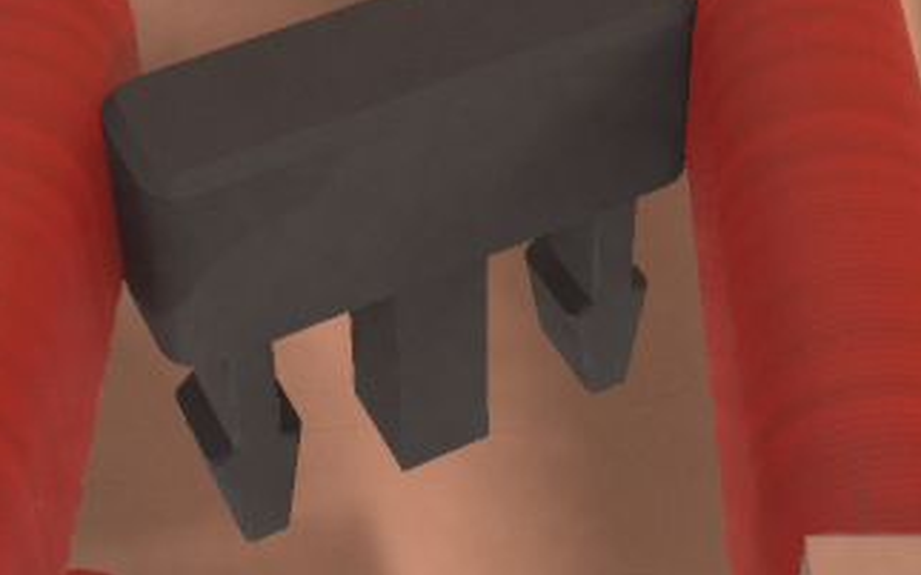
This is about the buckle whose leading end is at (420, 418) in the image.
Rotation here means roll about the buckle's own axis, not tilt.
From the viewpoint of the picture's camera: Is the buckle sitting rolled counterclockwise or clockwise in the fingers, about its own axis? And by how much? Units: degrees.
28° counterclockwise
